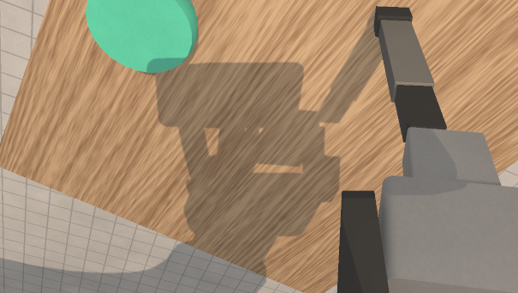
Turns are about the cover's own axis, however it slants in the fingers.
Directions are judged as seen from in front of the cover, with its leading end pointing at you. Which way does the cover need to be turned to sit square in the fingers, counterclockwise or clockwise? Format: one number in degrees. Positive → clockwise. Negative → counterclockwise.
0
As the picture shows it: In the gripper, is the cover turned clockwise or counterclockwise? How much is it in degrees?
0 deg
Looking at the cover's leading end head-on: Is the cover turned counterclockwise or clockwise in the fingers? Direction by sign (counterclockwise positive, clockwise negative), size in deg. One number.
0
